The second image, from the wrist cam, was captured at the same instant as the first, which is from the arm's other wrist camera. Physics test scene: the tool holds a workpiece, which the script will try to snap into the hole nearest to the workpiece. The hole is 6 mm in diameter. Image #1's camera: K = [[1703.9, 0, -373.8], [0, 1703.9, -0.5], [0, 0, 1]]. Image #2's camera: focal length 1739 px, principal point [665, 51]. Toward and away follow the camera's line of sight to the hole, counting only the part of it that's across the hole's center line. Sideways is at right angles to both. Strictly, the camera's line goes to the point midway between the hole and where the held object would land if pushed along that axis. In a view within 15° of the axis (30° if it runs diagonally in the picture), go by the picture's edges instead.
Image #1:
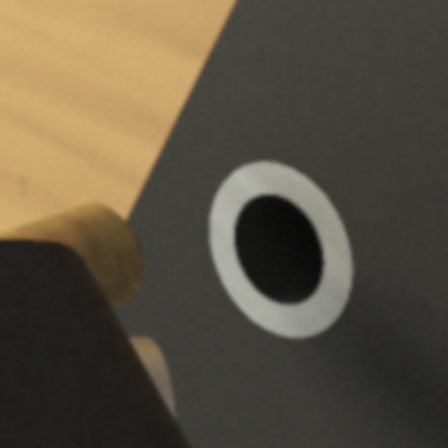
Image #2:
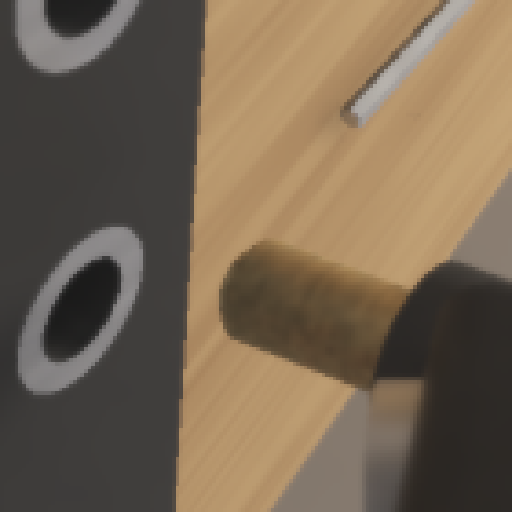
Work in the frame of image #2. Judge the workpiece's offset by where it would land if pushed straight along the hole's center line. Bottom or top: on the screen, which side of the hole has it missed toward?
top

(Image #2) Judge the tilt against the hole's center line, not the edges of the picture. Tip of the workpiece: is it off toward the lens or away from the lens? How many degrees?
Away from the lens, 6°

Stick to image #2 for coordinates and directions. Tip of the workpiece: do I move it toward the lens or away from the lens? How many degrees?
Toward the lens, 6°

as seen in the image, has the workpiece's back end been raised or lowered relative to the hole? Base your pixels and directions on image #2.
it's been raised.

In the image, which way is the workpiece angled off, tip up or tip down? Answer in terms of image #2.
Tip down

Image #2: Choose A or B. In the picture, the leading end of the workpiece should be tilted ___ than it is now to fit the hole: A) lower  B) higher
B

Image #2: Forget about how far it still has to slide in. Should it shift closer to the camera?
Yes

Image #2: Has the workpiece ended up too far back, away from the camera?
Yes

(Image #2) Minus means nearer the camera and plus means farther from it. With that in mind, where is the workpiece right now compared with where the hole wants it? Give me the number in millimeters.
+1.1 mm
